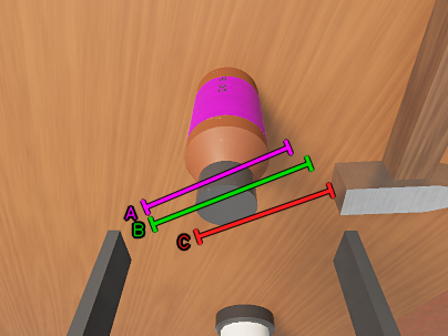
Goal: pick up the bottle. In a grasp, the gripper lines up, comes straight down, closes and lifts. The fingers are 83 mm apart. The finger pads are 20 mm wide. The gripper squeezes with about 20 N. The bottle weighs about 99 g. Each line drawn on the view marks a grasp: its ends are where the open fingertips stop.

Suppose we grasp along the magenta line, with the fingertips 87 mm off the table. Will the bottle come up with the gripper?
Yes.
